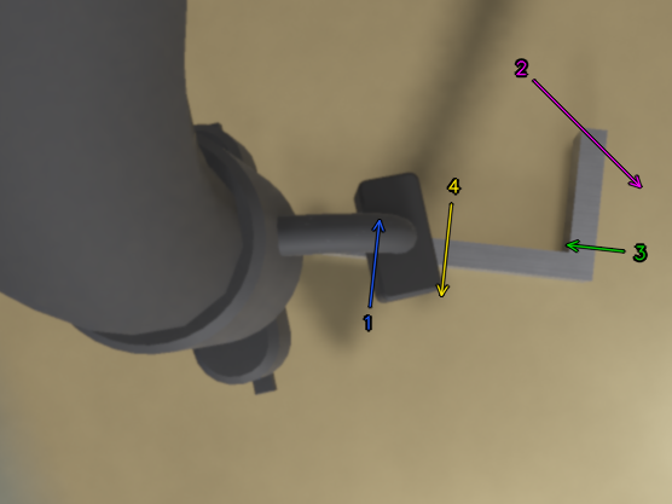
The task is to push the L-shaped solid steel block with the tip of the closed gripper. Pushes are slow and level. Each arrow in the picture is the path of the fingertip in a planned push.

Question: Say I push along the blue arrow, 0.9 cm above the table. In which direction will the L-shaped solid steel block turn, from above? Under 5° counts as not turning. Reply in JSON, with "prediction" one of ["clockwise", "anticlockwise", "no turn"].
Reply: {"prediction": "clockwise"}
